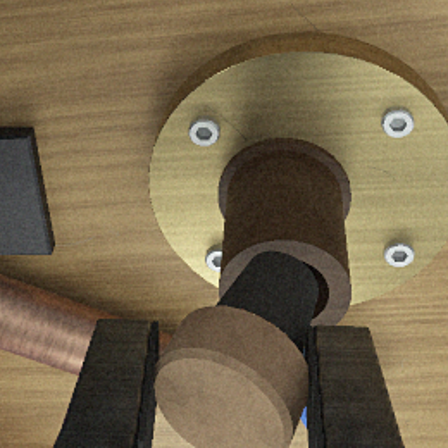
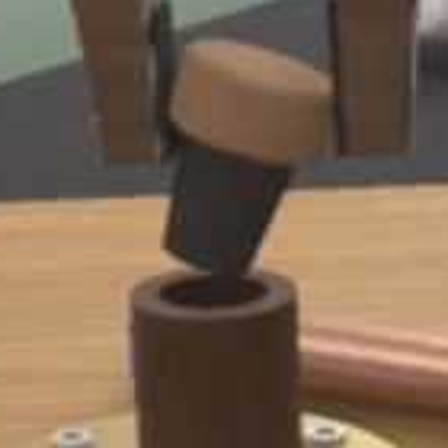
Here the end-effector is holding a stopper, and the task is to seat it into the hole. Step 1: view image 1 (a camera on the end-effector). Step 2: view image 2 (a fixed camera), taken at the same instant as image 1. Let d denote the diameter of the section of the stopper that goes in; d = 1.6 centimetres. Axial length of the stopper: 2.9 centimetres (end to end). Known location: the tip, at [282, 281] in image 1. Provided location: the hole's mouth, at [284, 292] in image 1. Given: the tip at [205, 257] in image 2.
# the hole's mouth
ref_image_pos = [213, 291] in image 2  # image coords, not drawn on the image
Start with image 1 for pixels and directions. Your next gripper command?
Swing the stopper's tail end 19° to the right, pivoting on its tip. Move the stopper 10.2 mm further from the camera. Then push it straight in.
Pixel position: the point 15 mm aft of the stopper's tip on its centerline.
[251, 344]
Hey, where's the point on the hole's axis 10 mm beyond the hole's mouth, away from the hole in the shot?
[284, 333]
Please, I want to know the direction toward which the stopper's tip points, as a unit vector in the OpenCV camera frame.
[0.40, -0.43, 0.81]
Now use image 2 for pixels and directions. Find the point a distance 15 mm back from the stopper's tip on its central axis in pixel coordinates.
[236, 158]
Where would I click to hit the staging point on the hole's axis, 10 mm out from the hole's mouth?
[210, 225]
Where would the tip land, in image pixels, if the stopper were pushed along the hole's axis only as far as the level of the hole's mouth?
[208, 314]
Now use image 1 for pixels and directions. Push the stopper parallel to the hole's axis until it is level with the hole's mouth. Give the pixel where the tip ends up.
[282, 249]
